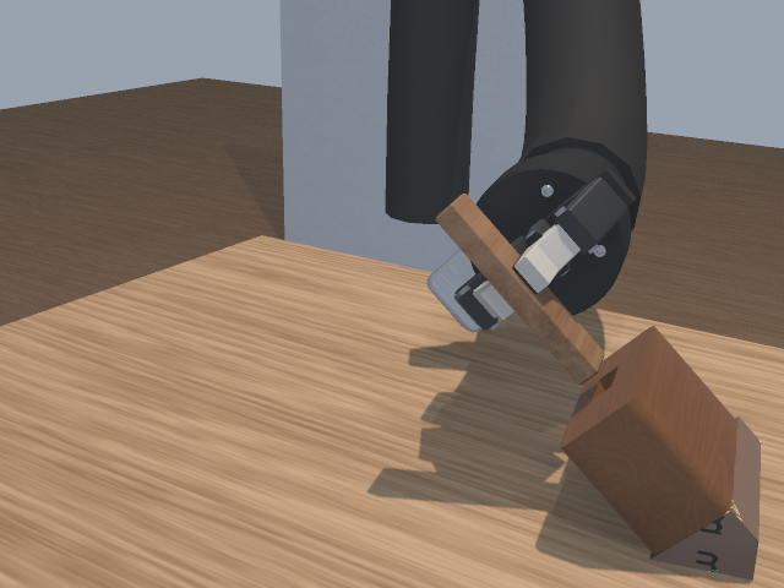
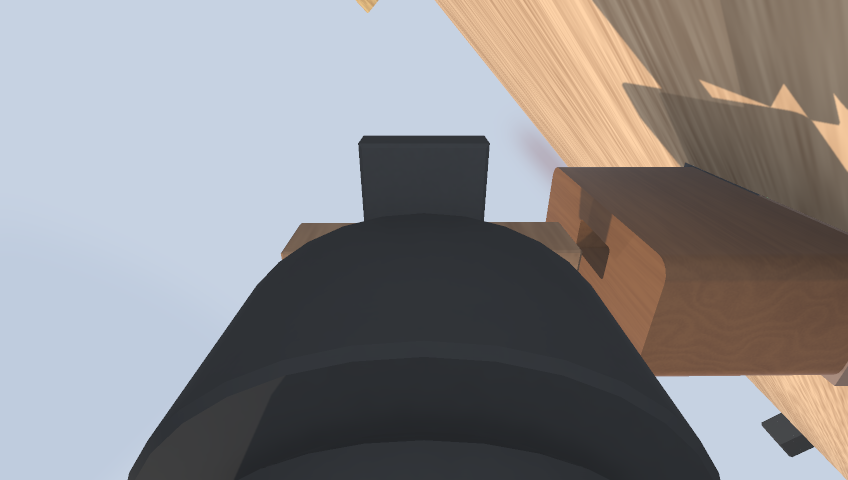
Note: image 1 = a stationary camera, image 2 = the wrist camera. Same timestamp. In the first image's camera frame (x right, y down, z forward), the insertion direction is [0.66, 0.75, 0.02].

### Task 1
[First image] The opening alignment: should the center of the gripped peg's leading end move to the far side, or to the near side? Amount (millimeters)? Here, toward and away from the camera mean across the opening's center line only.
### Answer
far side, 0.2 mm
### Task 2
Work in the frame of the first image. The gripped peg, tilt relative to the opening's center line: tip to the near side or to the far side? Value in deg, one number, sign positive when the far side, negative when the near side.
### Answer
0
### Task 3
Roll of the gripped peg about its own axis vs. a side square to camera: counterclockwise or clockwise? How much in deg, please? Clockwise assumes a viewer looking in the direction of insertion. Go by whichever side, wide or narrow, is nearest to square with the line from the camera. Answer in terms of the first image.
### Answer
clockwise, 21°
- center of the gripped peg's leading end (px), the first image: (593, 369)
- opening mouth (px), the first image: (604, 383)
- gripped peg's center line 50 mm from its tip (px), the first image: (507, 270)
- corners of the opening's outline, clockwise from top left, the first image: (598, 380), (618, 365), (611, 386), (590, 401)
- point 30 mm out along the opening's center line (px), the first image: (552, 324)
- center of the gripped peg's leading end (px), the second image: (568, 248)
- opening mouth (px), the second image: (591, 247)
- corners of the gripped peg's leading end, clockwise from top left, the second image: (560, 224), (582, 251), (577, 274), (557, 245)
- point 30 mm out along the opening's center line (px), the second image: (491, 248)
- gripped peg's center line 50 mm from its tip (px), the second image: (403, 249)
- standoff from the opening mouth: 6.7 mm
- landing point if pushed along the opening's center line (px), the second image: (590, 248)
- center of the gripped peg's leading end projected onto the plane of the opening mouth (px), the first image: (605, 383)
